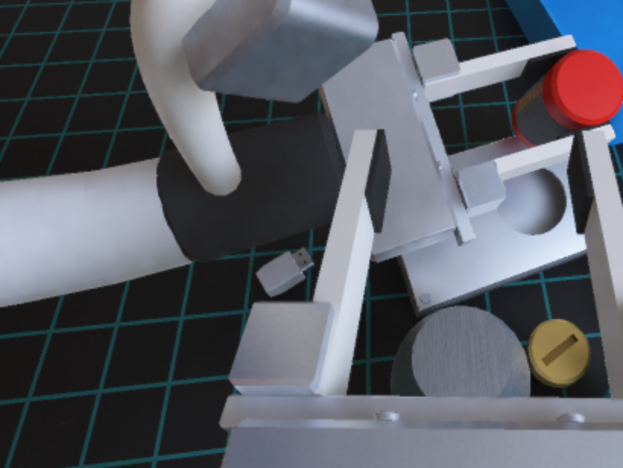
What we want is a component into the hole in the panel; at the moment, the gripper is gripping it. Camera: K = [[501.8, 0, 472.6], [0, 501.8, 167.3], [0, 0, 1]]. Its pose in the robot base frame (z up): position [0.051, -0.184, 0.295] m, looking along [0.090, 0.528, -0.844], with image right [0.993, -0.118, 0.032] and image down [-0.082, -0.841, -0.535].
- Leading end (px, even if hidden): (539, 121)
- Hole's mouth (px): (531, 198)
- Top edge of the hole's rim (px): (529, 162)
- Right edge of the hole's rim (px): (566, 199)
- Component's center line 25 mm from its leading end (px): (554, 110)
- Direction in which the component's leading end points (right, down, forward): [-0.18, 0.13, 0.97]
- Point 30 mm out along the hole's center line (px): (544, 185)
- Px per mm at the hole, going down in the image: 1.6

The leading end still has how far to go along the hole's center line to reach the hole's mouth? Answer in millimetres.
Unclear from this far: probably 0 to 29 mm. A closer look would settle it.
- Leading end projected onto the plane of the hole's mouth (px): (531, 132)

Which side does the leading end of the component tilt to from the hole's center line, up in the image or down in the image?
Up

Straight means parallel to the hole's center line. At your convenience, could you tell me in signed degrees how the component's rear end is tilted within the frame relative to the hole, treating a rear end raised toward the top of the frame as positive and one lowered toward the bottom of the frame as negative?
-8.4°

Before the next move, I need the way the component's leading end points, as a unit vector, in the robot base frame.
[-0.11, 0.42, -0.90]

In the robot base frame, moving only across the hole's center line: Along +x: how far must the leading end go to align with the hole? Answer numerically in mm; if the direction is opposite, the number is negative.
-6.0

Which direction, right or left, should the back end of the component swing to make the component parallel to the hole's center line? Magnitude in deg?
2.8° left

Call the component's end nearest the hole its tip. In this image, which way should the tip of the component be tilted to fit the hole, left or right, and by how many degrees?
Right, 2.8 degrees

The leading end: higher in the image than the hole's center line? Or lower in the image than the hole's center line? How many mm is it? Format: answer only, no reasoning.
41.6 mm higher

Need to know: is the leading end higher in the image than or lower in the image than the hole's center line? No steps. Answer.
Higher

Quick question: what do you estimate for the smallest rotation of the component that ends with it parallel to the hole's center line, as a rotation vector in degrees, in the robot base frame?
[-9, -2, 0]

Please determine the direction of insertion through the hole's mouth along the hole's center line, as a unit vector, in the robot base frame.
[-0.07, 0.28, -0.96]
